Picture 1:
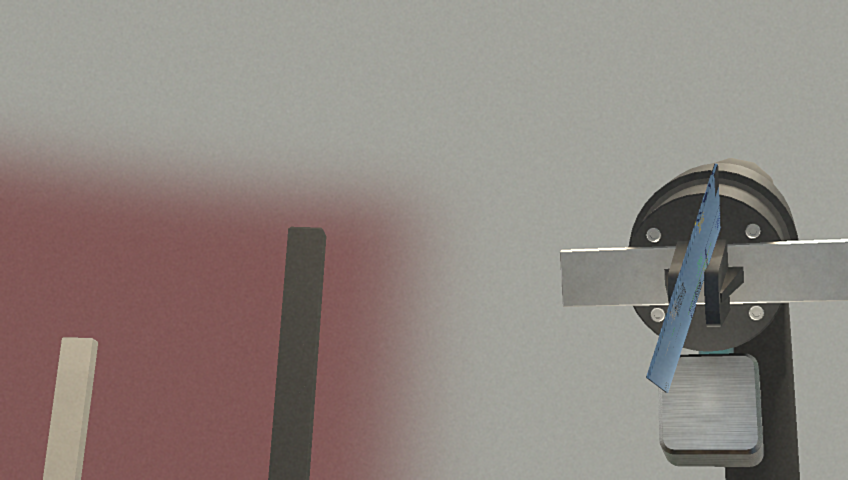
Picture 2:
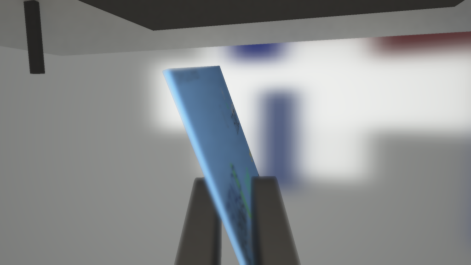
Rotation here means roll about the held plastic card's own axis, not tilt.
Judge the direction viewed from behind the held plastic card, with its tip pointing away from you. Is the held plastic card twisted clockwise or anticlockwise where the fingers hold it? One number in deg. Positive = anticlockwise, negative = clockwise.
+19
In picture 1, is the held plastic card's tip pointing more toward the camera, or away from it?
Toward
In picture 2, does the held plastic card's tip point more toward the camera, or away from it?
Away
